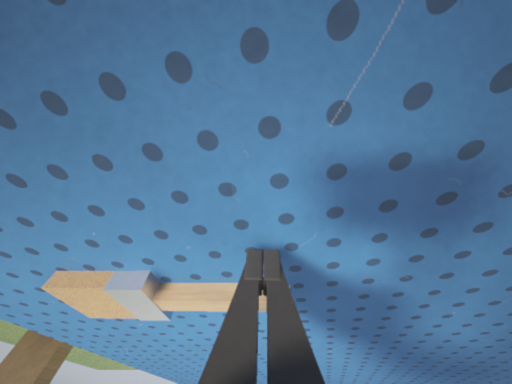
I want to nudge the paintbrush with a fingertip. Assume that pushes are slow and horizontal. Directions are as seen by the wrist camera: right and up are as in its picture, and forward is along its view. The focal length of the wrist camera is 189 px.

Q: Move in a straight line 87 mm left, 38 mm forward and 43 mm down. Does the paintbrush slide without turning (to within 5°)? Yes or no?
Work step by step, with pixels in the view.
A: The push goes from (263, 258) to (146, 297).
In the view, it goes mostly left.
The center of mass is at (154, 297).
The push's line passes through the center of mass.
Pushing left, through the center of mass, slides it with almost no turn.
Answer: Yes
